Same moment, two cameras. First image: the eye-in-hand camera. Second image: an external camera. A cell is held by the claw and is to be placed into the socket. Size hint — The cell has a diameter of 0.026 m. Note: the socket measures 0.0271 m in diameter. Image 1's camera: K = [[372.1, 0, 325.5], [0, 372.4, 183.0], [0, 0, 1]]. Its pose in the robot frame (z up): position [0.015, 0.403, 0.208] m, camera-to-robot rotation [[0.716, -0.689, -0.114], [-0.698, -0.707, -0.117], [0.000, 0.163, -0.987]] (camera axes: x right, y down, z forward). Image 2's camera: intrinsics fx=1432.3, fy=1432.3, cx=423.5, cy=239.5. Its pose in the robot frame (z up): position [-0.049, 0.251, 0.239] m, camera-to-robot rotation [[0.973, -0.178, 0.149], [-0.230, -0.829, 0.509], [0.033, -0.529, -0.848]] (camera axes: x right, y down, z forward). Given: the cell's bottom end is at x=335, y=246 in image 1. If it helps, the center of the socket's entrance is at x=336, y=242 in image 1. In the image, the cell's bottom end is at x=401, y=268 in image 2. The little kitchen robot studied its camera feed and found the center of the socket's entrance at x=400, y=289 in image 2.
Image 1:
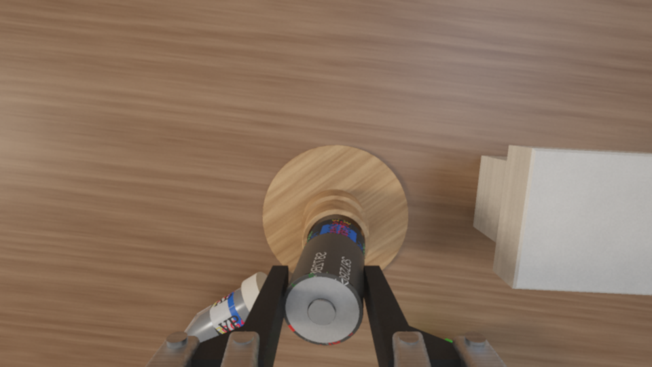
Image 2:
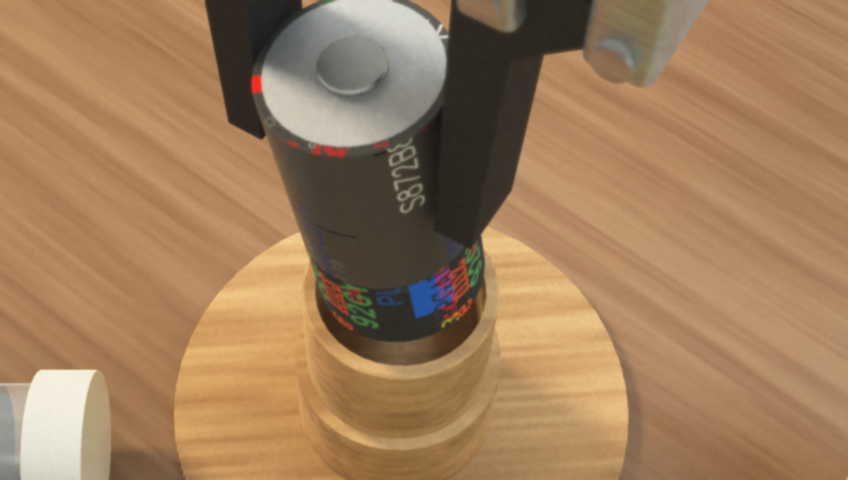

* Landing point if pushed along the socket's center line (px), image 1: x=335, y=242
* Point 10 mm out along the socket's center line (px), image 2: x=402, y=256
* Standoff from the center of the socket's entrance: 5.7 mm
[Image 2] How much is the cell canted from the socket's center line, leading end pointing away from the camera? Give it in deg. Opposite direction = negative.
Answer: 1
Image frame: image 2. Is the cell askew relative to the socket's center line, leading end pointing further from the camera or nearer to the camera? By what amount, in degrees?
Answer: 1° further
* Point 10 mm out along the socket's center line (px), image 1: x=336, y=250
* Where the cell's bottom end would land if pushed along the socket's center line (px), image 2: x=400, y=287
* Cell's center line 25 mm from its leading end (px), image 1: x=330, y=272
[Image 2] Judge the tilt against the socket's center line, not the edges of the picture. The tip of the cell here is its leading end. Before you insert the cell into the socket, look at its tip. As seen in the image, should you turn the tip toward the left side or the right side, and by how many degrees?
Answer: The left side, 8 degrees
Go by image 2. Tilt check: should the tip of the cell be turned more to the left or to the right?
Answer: left
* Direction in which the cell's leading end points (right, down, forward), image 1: [0.11, -0.24, 0.96]
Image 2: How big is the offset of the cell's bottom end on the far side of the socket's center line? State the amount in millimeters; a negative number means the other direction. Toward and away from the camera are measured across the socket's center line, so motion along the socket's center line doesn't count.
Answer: 0.4
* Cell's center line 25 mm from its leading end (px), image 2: x=380, y=179
